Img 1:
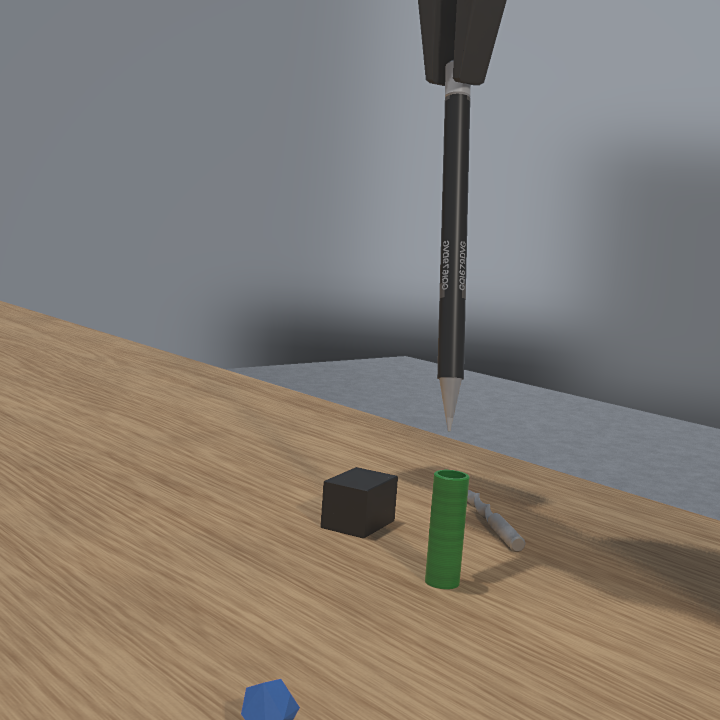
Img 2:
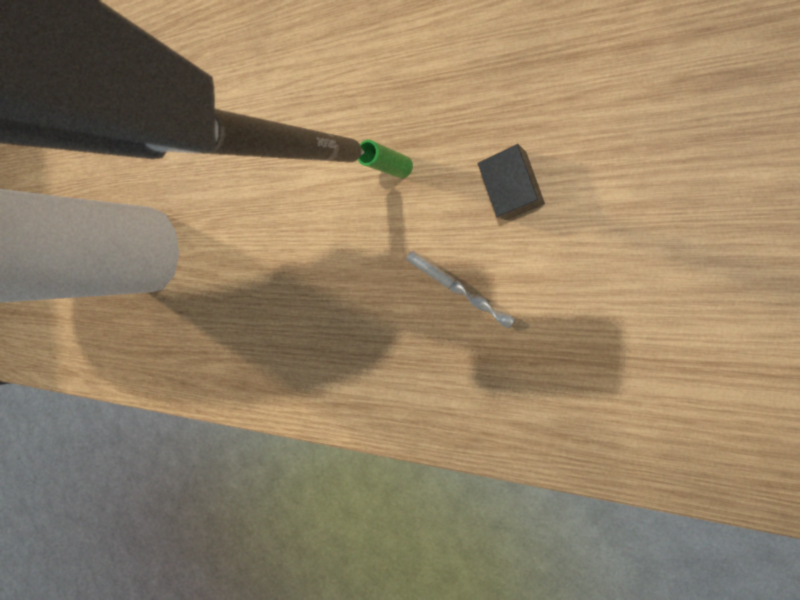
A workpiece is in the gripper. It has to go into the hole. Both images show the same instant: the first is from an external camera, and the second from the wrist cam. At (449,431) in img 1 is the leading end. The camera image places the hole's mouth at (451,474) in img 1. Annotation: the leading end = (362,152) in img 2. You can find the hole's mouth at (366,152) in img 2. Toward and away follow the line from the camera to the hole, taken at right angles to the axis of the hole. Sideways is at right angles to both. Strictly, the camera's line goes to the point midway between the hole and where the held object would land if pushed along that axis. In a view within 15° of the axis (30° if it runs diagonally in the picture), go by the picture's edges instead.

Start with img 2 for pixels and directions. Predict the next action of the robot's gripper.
Tilt the workpiece's back end 4 degrees toward the top of the picture and 17 degrees to the far side, pivoting on its leading end. Shift the workpiece 0.5 mm toward the top of the picture and 7.1 mm to the far side. Then slide it straight in.
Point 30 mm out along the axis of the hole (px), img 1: (458,397)
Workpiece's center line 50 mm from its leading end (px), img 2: (327,147)
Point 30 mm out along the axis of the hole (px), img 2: (335,139)
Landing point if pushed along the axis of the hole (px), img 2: (377,158)
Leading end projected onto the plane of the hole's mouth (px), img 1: (445,469)
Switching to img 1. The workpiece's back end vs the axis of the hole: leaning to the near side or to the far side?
Far side
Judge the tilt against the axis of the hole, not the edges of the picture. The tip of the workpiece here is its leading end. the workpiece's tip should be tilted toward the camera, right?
no
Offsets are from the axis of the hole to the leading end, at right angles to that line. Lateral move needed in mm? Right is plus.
2.5 mm
